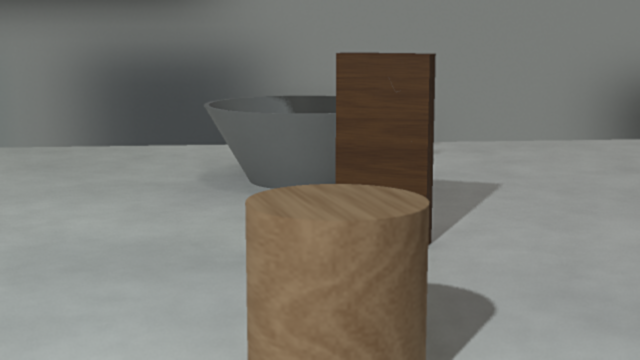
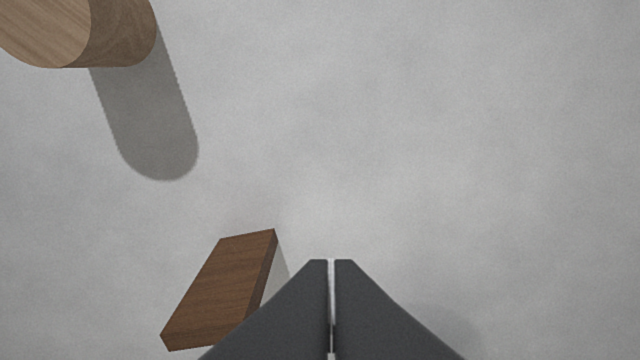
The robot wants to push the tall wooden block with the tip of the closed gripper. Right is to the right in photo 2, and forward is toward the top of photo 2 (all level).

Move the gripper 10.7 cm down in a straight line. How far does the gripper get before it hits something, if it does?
All the way
